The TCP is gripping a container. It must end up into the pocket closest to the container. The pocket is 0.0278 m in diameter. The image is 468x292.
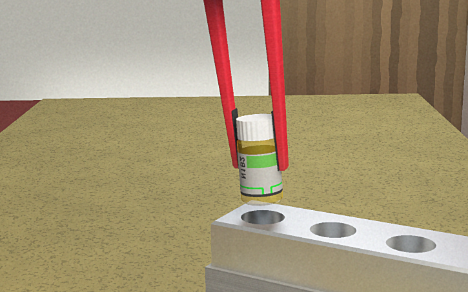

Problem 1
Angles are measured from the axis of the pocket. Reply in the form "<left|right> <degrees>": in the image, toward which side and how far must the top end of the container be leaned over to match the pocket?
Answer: right 4
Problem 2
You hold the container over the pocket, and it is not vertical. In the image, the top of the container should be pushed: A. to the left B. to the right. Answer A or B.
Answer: B
